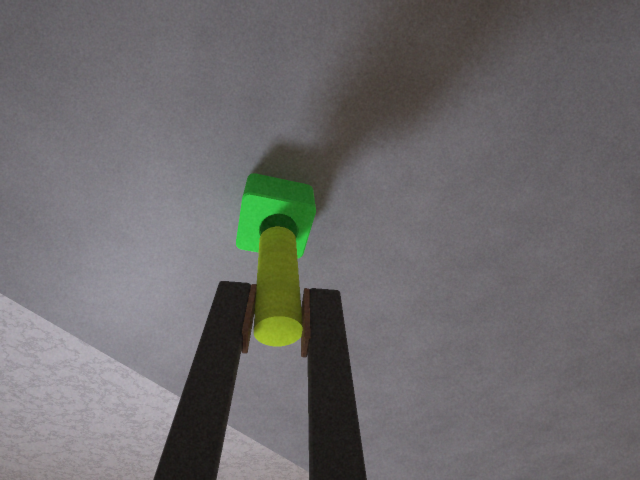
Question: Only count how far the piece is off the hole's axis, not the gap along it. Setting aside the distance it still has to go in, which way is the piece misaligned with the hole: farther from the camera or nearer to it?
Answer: Farther
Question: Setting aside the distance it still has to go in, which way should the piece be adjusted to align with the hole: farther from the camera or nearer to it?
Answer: Nearer
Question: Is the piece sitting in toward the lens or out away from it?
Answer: out
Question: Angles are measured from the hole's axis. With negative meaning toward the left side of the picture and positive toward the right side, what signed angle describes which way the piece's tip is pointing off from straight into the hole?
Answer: -1.8°
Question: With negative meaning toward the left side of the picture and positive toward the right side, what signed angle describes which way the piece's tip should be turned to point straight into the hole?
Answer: +1.8°
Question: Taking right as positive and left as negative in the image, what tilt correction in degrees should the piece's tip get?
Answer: 1.8°
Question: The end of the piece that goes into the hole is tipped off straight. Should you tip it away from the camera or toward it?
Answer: away
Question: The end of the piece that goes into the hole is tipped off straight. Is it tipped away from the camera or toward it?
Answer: toward
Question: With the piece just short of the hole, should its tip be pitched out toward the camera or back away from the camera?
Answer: Back away from the camera
